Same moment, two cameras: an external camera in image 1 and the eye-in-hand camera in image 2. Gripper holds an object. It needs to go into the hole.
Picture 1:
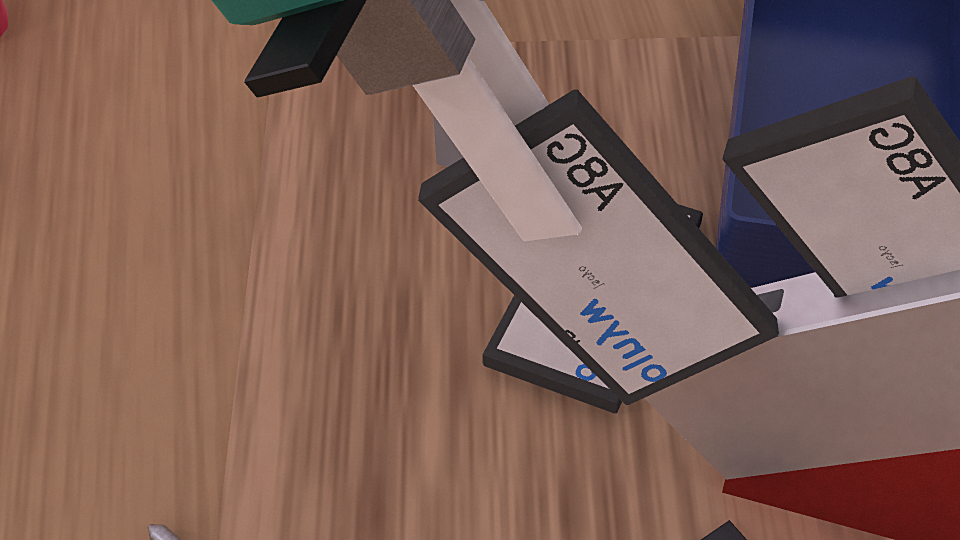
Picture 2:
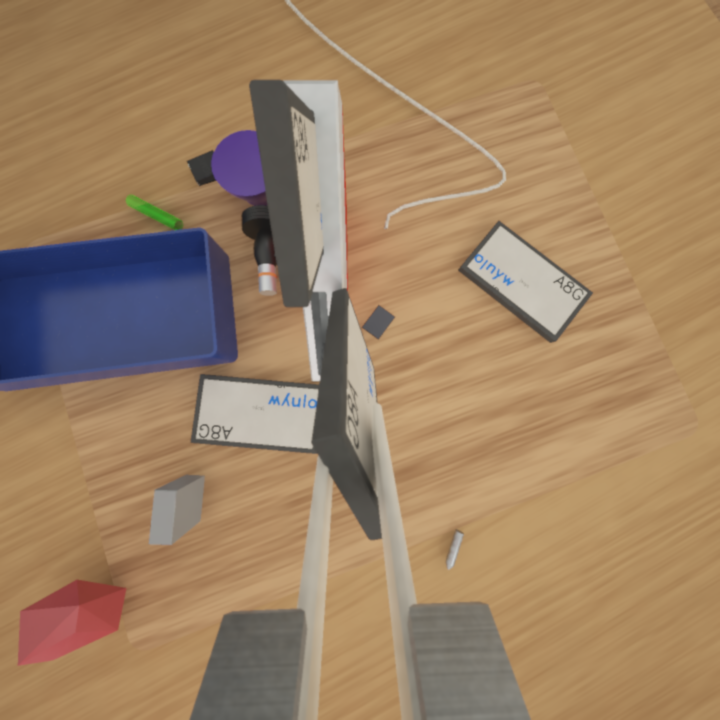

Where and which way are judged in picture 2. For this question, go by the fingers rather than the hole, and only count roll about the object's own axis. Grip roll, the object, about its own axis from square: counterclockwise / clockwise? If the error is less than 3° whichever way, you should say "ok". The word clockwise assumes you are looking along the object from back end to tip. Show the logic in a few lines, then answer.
Across its tip, its midline runs from (348, 334) to (360, 331)
Square in the fingers, that would run from (348, 333) to (361, 333)
So it's rolled about 17° counterclockwise
Answer: counterclockwise
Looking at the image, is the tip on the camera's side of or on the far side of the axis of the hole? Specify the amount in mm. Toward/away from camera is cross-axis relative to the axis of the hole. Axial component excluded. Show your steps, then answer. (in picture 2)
Picture 2: tip at (354, 333), hole at (321, 337)
Picture 1: tip at (700, 363), hole at (706, 317)
Let g be the gap along the axis, d the offset away from picture 2's camera, and s the offset to the right in picture 2
s ≈ 20.5 mm
In picture 2 it looks -6.1 mm out along the axis: 0.51 g + 0.86 d - 0.09 s = -6.1
In picture 1 it looks -10.2 mm out along the axis: 0.81 g + 0.44 d - 0.39 s = -10.2
Solving: g = -0.1 mm, d = -4.9 mm
Answer: camera's side, 4.9 mm
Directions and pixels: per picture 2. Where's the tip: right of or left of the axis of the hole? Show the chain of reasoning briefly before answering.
Tip at (354, 333), hole at (321, 337)
Gap along the axis ≈ 0.2 mm
Pushed straight in, it lands at (354, 333)
Its miss has a component of 32.4 px right
Scale that way ≈ 1.58 px/mm
Offset = 32.4 / 1.58 = 20.5 mm
Answer: right
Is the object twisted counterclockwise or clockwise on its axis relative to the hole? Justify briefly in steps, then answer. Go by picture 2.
Across its tip, its midline runs from (348, 334) to (360, 331)
Matched to the hole, that would run from (348, 333) to (361, 333)
So it's rolled about 17° counterclockwise
Answer: counterclockwise
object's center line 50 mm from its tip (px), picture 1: (614, 272)
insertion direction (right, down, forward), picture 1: [0.63, 0.62, 0.47]
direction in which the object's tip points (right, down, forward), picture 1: [0.63, 0.62, 0.47]
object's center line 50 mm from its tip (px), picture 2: (355, 382)
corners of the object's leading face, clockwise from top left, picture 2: (332, 292), (345, 288), (373, 367), (362, 370)
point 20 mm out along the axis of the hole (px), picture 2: (319, 354)
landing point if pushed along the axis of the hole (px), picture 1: (700, 363)
